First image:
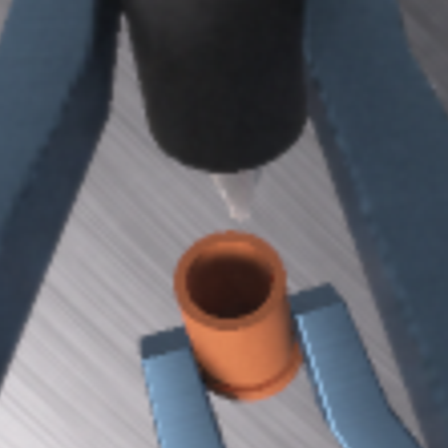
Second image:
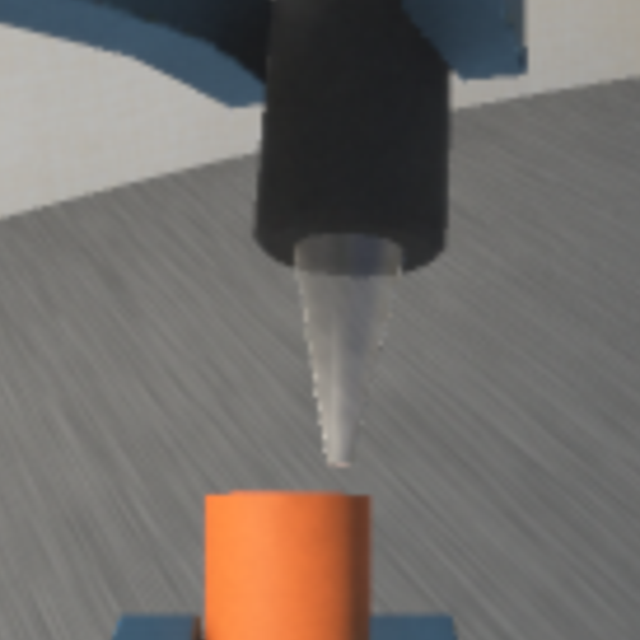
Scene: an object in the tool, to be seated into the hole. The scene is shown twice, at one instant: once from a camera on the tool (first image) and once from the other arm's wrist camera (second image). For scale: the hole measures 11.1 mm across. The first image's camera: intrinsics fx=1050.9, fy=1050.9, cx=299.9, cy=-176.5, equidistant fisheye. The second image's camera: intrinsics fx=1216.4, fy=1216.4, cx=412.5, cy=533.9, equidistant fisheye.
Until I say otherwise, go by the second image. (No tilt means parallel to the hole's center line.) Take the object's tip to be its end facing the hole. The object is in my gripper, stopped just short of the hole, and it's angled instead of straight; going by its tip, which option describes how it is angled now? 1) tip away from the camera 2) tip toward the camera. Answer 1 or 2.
2

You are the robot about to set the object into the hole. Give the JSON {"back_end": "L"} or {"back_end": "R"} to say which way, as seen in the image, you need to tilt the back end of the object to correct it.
{"back_end": "L"}

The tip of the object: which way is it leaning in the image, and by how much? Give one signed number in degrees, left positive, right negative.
2°

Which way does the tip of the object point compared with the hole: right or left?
Left

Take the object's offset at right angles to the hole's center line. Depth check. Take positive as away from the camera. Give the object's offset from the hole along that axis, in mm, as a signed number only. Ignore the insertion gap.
+6.7

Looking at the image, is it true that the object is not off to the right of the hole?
No

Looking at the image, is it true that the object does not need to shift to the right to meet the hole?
Yes
